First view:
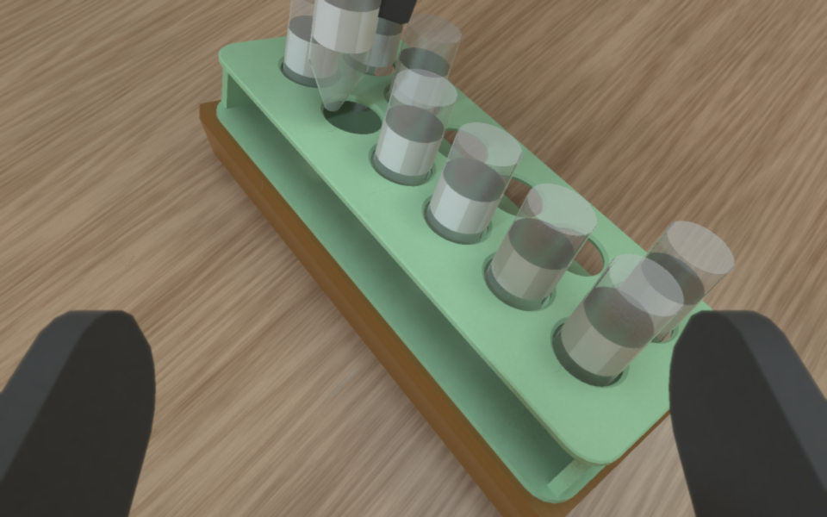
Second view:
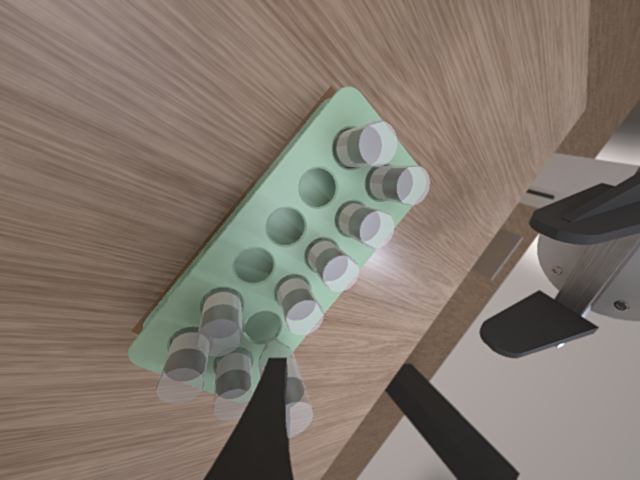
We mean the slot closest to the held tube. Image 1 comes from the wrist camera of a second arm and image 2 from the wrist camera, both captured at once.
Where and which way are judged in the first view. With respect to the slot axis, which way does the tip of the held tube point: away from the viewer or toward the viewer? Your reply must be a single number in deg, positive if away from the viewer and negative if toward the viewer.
+1
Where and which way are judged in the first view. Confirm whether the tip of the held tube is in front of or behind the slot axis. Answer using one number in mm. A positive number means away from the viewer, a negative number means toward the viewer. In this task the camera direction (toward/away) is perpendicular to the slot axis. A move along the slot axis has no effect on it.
-2
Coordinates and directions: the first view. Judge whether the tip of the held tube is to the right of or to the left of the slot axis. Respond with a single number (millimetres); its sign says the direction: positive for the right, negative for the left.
-6
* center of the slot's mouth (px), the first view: (353, 113)
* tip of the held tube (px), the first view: (331, 107)
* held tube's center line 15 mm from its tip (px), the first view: (339, 56)
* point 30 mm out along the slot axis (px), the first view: (377, 8)
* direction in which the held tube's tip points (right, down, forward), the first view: [-0.23, 0.65, 0.72]
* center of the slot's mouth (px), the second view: (263, 327)
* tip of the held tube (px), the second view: (271, 339)
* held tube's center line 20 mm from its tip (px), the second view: (279, 371)
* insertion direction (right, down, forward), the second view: [-0.31, -0.26, 0.91]
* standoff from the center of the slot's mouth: 2 mm
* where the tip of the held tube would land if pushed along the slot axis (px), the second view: (270, 336)
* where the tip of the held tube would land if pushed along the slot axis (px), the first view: (330, 113)
